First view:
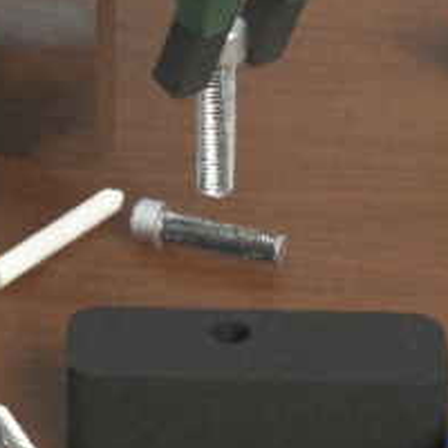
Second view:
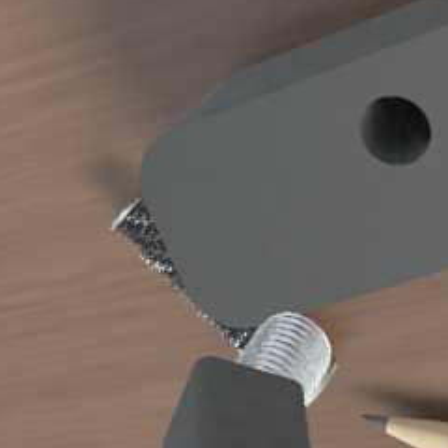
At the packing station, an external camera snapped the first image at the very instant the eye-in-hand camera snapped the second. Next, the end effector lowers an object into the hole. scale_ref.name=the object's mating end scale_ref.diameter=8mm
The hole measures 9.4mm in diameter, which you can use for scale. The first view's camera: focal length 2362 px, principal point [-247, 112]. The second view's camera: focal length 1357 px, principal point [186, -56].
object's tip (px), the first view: [215, 188]
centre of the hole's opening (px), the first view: [230, 332]
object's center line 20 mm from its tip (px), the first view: [216, 109]
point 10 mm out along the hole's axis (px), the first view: [231, 296]
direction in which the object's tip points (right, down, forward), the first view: [0.07, 0.89, 0.46]
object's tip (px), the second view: [294, 346]
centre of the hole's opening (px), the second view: [395, 130]
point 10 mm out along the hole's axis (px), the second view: [376, 157]
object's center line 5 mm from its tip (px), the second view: [279, 370]
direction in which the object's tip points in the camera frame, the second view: [0.36, -0.19, 0.91]
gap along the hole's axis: 42.8 mm
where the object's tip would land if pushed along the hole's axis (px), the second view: [389, 193]
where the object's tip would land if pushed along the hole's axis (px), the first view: [212, 349]

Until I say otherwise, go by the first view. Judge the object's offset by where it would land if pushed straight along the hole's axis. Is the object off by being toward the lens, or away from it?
Toward the lens, 7.6 mm.

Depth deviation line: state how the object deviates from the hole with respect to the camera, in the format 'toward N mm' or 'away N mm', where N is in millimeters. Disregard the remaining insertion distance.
toward 7.6 mm
